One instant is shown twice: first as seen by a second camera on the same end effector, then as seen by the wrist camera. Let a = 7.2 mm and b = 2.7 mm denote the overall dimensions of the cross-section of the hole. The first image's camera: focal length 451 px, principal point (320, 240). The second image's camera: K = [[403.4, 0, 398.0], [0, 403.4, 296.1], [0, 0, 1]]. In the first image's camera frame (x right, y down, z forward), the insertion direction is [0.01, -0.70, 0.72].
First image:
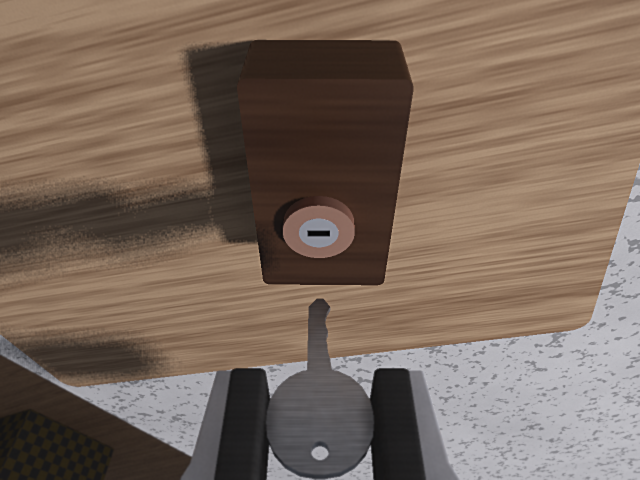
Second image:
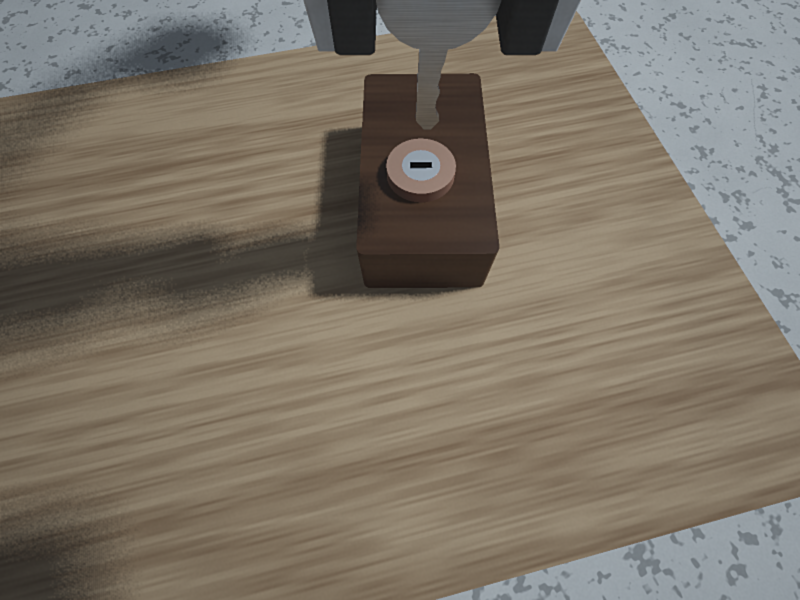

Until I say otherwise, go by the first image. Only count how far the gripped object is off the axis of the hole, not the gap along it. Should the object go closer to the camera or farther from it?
Closer

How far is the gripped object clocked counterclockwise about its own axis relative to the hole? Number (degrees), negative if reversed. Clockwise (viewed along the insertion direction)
0

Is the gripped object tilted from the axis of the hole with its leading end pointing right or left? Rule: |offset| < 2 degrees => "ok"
ok
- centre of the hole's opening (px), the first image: (318, 233)
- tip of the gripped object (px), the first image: (319, 300)
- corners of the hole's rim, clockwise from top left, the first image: (307, 230), (330, 230), (330, 236), (307, 236)
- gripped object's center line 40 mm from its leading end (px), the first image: (319, 440)
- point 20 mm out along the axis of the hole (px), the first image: (317, 281)
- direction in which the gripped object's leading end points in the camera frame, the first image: [0.00, -0.70, 0.72]
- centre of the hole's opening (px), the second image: (421, 165)
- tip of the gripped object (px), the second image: (427, 126)
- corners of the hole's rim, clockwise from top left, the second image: (410, 162), (432, 161), (432, 168), (410, 168)
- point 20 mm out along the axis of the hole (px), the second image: (424, 116)
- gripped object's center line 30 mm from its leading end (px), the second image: (437, 11)
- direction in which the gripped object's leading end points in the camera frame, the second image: [0.00, 0.39, 0.92]
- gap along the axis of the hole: 22.0 mm
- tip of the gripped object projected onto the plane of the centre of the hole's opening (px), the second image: (423, 179)
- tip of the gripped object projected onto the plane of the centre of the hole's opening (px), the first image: (320, 246)

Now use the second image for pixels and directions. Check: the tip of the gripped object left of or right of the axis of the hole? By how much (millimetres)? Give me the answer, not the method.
right, 1.1 mm

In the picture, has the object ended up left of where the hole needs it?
No
